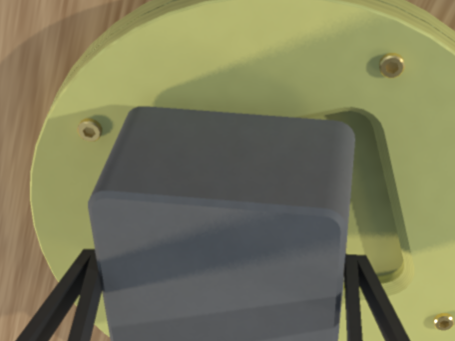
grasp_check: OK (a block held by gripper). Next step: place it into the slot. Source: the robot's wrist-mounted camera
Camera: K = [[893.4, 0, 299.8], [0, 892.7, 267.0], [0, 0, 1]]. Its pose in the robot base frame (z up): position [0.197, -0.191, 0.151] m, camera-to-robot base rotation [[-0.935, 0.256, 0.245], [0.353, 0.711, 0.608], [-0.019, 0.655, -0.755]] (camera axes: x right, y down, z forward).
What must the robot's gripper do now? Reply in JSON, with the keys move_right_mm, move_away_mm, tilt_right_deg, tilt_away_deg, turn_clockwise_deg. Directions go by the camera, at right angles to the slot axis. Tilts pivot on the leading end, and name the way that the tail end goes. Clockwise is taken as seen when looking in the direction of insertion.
{"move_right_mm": 8.4, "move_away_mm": 7.2, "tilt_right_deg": 4, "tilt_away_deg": -1, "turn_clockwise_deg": -16}
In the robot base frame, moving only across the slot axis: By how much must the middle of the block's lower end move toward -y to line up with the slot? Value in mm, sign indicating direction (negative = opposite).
-10.1
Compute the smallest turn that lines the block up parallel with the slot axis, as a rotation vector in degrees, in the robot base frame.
[-1, -5, 0]
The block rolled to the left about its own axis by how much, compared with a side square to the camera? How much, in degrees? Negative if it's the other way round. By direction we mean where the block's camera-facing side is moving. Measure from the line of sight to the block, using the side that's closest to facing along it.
12
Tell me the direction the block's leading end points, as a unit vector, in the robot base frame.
[-0.08, 0.01, -1.00]
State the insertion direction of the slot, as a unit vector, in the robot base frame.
[0.00, 0.00, -1.00]
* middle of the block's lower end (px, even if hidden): (242, 203)
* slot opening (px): (283, 225)
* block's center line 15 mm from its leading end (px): (229, 253)
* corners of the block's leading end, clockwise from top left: (130, 106), (351, 123), (339, 286), (149, 270)
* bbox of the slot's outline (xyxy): [142, 111, 408, 318]
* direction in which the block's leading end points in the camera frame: [0.10, -0.66, 0.74]
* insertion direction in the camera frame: [0.02, -0.66, 0.76]
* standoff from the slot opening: 3.2 mm
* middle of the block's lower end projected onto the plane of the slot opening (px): (243, 193)
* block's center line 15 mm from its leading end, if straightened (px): (236, 253)
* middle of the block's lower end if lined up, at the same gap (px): (282, 235)
